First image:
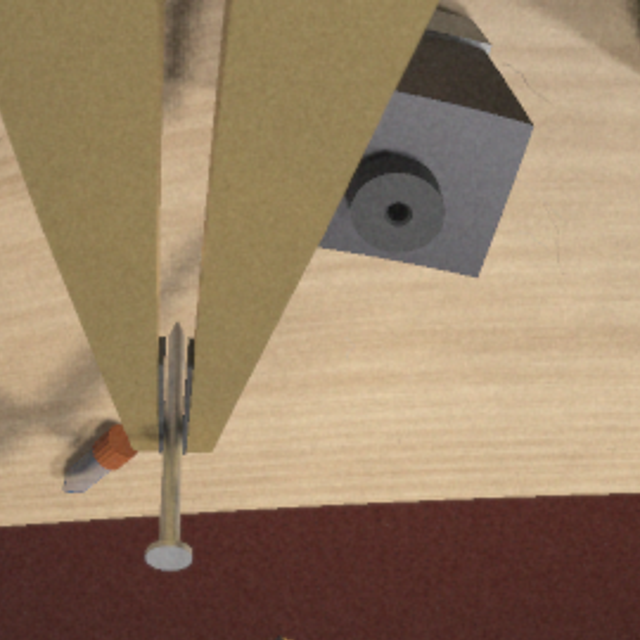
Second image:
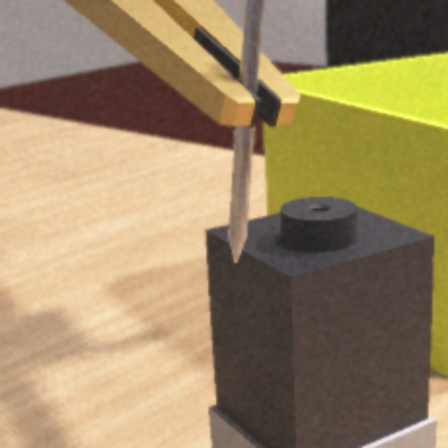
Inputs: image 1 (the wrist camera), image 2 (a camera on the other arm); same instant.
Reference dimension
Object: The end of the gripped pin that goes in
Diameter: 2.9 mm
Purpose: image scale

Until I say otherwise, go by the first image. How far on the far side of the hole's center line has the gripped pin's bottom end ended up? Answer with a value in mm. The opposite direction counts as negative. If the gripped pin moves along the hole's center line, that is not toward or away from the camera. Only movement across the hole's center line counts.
24
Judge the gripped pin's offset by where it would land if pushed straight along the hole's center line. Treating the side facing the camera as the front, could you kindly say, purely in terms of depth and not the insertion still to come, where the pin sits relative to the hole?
Behind it
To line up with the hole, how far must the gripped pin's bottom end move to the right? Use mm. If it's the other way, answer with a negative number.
36
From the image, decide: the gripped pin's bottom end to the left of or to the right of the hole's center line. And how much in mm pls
left, 36 mm
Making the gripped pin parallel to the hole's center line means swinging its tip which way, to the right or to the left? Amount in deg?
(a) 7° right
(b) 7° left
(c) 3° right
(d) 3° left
a
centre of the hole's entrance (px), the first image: (398, 214)
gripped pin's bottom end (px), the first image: (177, 321)
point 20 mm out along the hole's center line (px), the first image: (408, 282)
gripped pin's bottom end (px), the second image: (235, 262)
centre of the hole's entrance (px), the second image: (318, 208)
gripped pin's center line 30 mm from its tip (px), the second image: (249, 71)
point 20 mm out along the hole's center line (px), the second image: (317, 110)
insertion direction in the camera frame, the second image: [0.02, 0.98, 0.22]
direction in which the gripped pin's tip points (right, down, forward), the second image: [-0.08, 0.99, 0.15]
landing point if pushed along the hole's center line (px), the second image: (237, 289)
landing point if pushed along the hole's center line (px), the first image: (181, 306)
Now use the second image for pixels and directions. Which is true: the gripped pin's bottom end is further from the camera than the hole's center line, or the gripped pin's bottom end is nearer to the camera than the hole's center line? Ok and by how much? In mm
nearer, 41 mm
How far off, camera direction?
41 mm too close to the camera.
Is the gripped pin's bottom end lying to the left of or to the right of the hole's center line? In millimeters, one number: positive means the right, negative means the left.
-15
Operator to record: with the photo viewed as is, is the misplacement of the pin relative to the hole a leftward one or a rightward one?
Leftward
